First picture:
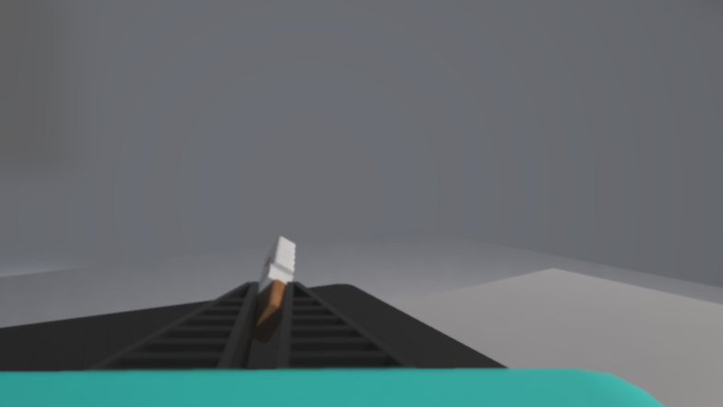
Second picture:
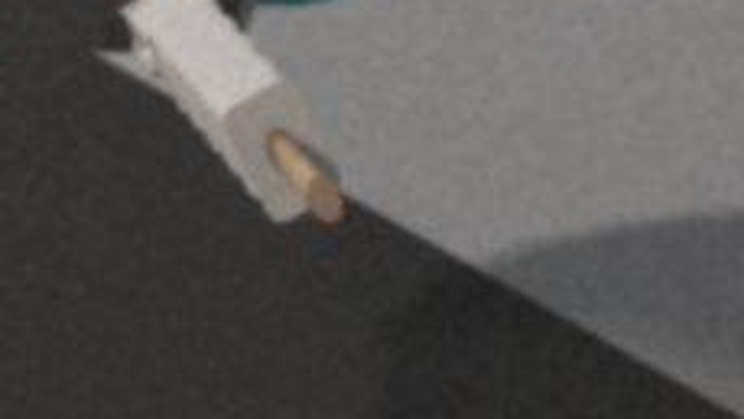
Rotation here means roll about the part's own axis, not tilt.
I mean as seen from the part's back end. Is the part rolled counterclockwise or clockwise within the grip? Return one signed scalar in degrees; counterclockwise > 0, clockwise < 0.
-30
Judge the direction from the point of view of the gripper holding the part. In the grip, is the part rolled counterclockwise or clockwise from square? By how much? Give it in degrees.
30° clockwise
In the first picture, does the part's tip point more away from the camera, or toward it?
Away
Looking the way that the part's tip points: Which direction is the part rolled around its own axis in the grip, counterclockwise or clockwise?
Clockwise
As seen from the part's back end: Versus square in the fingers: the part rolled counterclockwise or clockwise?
Clockwise
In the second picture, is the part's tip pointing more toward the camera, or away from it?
Toward
